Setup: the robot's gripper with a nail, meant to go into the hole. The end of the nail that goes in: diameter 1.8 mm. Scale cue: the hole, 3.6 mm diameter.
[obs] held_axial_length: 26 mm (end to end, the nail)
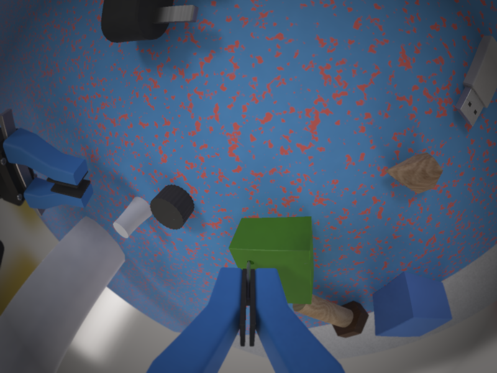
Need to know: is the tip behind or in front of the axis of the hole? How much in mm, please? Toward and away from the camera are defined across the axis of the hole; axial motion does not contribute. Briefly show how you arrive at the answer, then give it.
Tip at x=248, y=260, hole at x=250, y=262
Gap along the axis ≈ 2.0 mm
Pushed straight in, it lands at x=249, y=257
Its miss has a component of 4.6 px toward the viewer
Scale that way ≈ 1.11 px/mm
Offset = 4.6 / 1.11 = 4.1 mm
Answer: 4.1 mm in front
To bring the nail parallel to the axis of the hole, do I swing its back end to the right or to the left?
Left
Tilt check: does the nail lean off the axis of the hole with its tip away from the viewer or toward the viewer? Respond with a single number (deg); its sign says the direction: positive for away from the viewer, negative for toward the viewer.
19
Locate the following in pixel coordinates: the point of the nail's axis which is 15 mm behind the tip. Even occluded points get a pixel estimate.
x=248, y=282
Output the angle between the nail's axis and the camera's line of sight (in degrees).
39
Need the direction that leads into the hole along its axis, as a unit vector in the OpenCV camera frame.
[0.26, -0.54, 0.80]
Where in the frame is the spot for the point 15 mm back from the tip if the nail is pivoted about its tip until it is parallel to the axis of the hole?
x=239, y=287
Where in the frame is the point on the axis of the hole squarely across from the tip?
x=249, y=265
